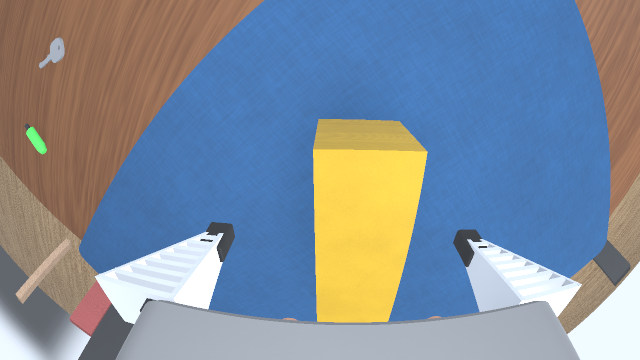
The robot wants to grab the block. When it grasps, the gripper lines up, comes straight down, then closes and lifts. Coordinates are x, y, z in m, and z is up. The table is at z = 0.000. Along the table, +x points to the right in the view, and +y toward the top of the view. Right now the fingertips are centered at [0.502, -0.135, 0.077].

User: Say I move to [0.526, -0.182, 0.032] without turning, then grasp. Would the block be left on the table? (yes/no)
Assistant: no

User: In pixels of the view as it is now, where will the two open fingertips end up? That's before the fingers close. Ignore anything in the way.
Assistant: [301, 247] and [444, 248]

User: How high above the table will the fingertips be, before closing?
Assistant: 0.032 m

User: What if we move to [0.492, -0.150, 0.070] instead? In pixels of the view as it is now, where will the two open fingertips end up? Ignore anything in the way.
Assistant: [225, 244] and [423, 252]

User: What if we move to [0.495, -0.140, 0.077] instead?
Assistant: [221, 237] and [438, 245]
